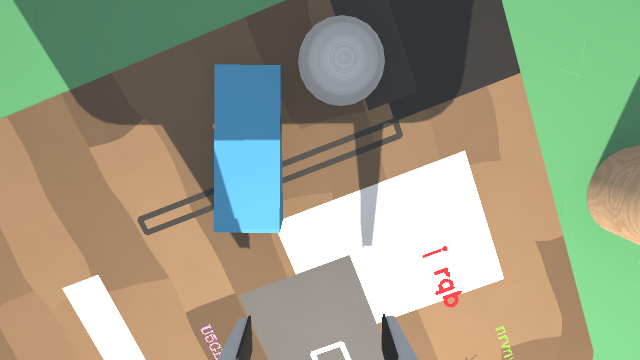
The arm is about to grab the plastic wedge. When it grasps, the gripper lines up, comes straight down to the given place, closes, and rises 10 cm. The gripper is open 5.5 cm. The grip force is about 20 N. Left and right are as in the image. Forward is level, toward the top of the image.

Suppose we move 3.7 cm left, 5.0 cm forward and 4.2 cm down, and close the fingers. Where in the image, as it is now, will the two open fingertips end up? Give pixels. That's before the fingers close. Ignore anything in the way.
(188, 193) and (298, 192)

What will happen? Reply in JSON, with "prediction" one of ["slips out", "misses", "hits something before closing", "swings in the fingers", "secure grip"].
{"prediction": "secure grip"}

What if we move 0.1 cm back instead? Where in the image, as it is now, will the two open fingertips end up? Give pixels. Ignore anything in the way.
(252, 334) and (381, 333)
